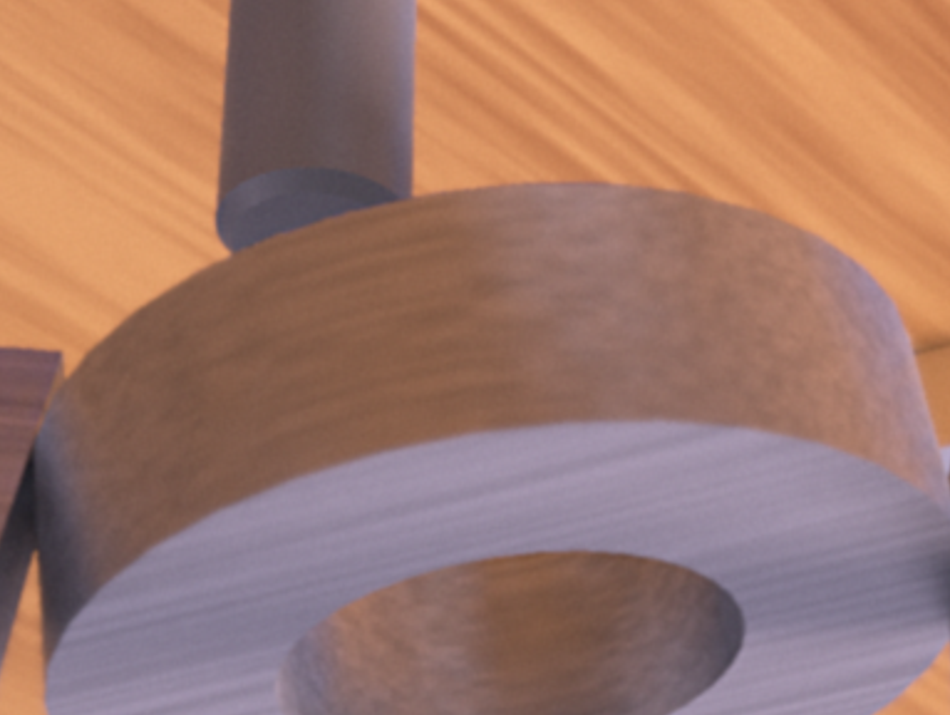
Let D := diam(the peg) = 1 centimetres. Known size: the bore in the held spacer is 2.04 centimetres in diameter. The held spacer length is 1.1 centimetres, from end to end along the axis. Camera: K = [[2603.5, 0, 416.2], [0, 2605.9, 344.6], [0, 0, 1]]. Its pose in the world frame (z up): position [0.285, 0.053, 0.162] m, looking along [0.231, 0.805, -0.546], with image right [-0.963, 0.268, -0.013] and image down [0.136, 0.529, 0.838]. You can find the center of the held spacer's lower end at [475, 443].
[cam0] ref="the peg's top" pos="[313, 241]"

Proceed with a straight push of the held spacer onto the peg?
Not yet. Tilt the held spacer's back end 8° left, pivoting on its leading end. Move the held spacer 7.9 mm left and 5.0 mm farther from the camera. Then guide it straight on.
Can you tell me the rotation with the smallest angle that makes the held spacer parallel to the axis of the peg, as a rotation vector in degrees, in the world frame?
[2, 8, 0]
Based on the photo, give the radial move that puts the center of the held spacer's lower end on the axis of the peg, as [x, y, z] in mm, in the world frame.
[9.0, 2.5, 0.0]
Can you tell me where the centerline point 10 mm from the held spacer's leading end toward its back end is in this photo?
[506, 640]
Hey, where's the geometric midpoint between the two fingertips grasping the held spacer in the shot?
[503, 431]
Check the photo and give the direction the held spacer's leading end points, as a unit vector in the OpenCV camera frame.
[-0.13, -0.83, 0.54]
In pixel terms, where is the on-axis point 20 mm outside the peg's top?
[298, 597]
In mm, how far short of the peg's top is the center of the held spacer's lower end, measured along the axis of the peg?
14.6 mm
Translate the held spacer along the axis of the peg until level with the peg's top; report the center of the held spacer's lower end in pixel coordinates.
[475, 184]
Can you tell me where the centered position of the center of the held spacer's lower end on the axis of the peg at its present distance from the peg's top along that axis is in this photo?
[302, 495]
